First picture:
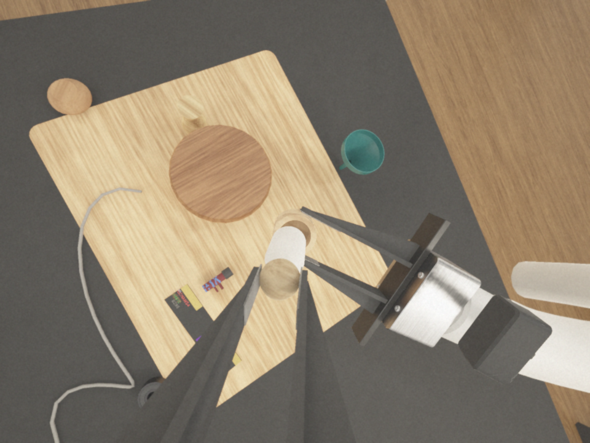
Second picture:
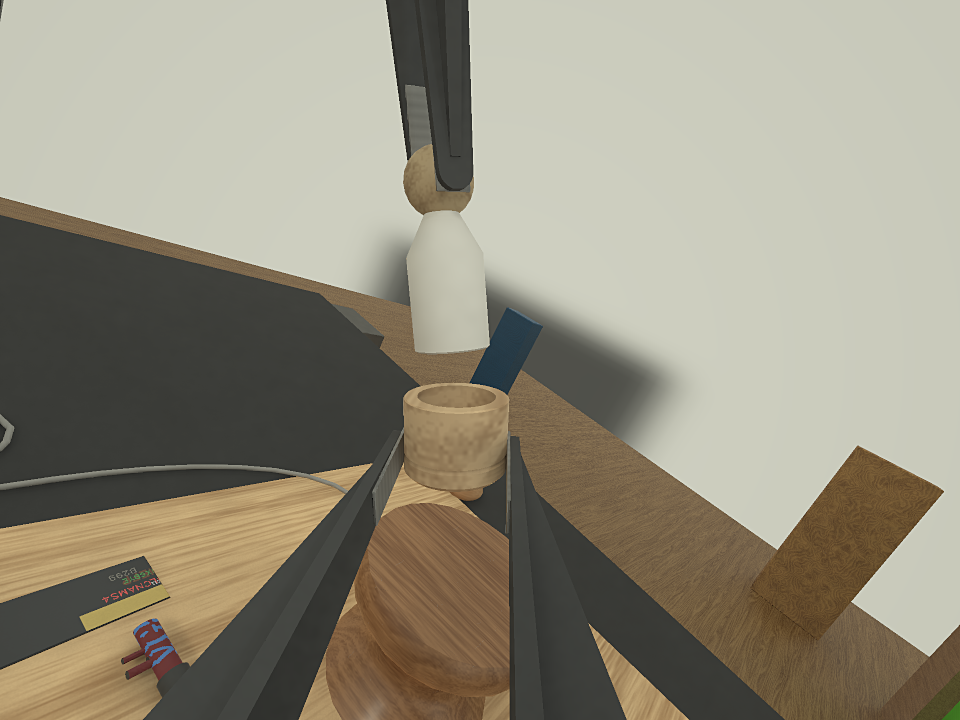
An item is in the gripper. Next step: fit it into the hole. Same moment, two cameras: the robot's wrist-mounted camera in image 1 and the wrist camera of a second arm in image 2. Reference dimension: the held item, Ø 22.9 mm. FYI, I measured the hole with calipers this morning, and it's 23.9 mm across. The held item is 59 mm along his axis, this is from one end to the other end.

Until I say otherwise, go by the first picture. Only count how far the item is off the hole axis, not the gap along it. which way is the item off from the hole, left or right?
left
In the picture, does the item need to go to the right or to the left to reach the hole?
It needs to go to the right.
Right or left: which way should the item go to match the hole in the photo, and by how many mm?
Right, 4.3 mm
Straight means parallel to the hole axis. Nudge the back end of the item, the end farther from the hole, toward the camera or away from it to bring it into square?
Toward the camera
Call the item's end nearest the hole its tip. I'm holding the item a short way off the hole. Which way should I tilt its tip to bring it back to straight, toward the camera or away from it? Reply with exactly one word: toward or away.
away
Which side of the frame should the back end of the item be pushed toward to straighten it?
Right
